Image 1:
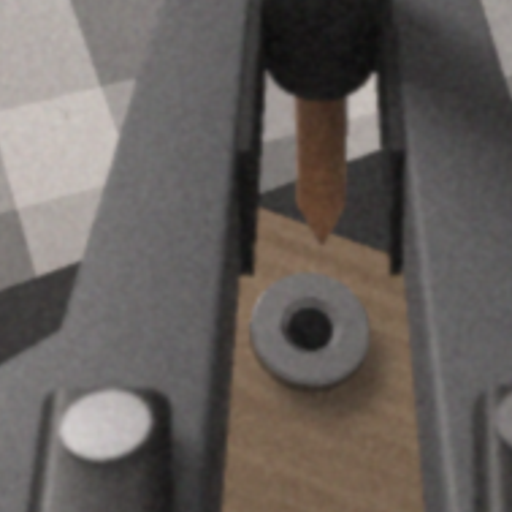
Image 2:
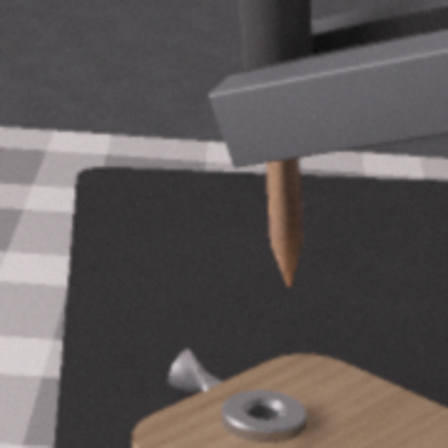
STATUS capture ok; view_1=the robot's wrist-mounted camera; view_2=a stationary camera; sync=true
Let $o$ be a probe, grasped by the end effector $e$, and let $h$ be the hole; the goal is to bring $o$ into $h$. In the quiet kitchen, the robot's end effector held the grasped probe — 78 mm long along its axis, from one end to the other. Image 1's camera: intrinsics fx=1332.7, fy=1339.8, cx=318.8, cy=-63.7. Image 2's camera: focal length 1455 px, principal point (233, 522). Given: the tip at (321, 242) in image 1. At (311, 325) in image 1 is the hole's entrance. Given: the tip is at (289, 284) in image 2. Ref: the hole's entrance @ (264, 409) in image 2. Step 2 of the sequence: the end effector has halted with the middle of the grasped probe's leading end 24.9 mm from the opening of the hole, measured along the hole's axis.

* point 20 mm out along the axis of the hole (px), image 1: (332, 241)
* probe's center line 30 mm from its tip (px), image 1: (320, 50)
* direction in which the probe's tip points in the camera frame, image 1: [0.00, 0.74, 0.67]
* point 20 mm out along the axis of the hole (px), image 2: (273, 303)
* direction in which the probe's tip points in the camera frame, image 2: [0.07, 0.79, 0.61]
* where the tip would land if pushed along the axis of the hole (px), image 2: (277, 418)
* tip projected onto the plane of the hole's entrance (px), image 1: (296, 348)
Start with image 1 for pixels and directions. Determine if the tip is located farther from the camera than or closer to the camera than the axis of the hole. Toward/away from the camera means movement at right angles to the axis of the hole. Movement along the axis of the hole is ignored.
closer
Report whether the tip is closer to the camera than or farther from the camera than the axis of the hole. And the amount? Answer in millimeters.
closer, 3.4 mm
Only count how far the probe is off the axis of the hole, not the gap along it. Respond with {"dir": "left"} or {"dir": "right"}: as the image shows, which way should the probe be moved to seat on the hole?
{"dir": "right"}
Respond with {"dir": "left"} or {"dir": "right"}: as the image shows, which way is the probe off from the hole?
{"dir": "left"}
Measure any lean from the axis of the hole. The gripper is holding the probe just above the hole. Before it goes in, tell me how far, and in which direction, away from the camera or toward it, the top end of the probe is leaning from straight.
3 degrees, away from the camera
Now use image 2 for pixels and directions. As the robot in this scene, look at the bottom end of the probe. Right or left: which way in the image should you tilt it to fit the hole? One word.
left
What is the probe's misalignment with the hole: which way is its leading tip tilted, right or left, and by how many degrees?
Right, 7 degrees
